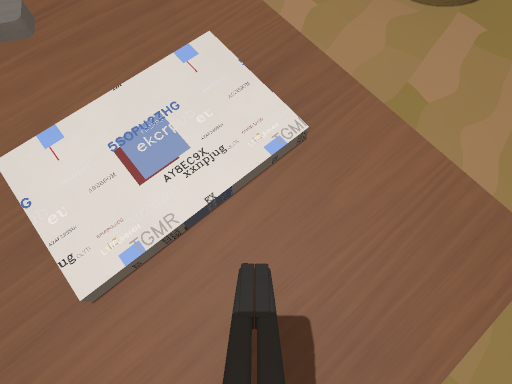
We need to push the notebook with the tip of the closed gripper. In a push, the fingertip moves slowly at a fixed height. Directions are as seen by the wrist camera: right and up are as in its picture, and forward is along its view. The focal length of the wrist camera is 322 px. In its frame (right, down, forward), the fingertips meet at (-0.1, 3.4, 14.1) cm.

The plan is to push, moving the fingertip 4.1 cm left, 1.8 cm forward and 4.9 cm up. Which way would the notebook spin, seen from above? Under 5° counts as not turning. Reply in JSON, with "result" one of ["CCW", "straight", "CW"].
{"result": "straight"}

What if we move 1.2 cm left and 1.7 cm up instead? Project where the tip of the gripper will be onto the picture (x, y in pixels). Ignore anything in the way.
(227, 229)
